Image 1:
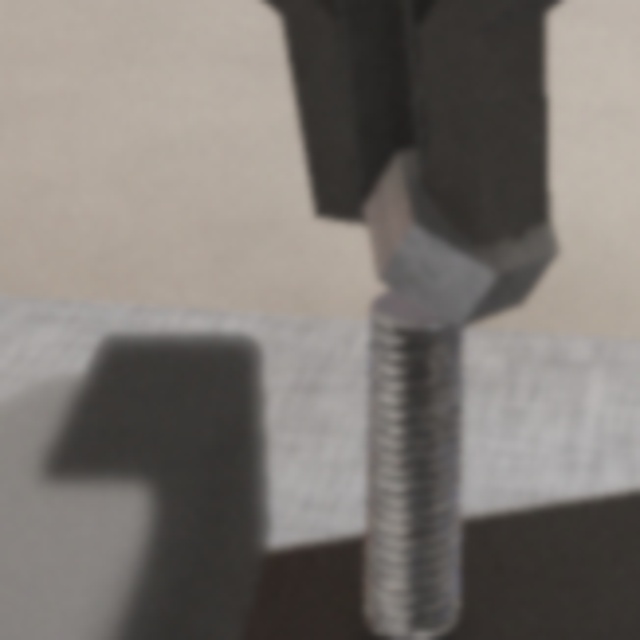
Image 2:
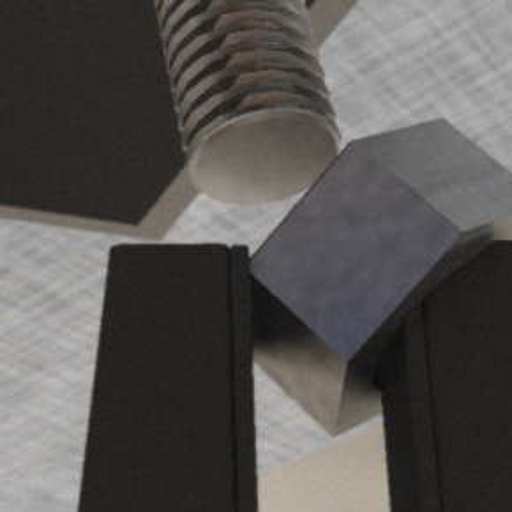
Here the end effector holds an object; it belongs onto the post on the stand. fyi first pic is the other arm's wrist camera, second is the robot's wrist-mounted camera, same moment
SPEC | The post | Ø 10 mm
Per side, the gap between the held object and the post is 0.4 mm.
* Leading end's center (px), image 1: [442, 259]
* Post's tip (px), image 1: [417, 303]
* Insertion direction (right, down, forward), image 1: [-0.04, 0.97, 0.25]
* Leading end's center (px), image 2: [336, 233]
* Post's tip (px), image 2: [265, 163]
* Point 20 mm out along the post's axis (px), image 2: [331, 451]
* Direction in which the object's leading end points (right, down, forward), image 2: [-0.66, -0.66, 0.35]
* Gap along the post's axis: 5.8 mm
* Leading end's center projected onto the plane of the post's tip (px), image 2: [317, 156]
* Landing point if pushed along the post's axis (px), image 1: [441, 313]
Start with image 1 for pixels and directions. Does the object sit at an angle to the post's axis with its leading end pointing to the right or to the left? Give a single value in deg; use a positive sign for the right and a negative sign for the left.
-24
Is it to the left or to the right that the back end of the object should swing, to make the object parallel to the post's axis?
Left
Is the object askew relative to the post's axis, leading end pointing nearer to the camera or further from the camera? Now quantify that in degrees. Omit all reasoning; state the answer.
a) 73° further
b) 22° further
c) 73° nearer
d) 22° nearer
b
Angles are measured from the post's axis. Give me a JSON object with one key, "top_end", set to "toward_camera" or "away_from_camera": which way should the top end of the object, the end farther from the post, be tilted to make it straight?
{"top_end": "away_from_camera"}
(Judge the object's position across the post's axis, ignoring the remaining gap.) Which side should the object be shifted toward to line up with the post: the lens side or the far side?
the far side
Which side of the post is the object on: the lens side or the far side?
the lens side
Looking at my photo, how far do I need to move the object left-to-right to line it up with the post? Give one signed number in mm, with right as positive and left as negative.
-2.4 mm
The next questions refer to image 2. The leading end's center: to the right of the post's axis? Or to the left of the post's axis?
Right
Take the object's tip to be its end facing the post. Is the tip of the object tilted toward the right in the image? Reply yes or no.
no
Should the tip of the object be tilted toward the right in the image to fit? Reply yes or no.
yes
